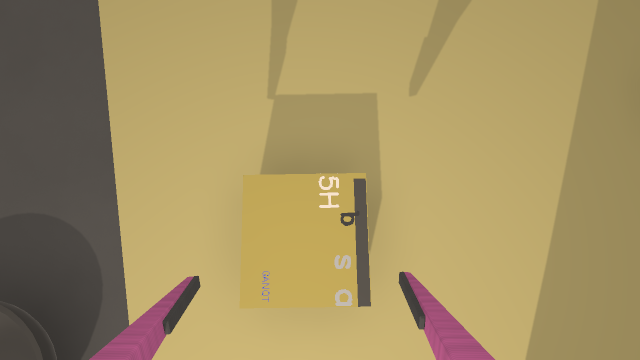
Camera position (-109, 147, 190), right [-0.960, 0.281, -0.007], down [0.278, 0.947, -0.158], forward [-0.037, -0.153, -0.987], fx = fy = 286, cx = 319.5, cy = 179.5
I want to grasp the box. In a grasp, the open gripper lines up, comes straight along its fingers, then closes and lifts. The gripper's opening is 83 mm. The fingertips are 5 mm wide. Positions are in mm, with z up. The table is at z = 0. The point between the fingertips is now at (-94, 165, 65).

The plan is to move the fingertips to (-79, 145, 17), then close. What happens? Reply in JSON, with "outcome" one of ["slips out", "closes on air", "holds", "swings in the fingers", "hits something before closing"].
{"outcome": "hits something before closing"}
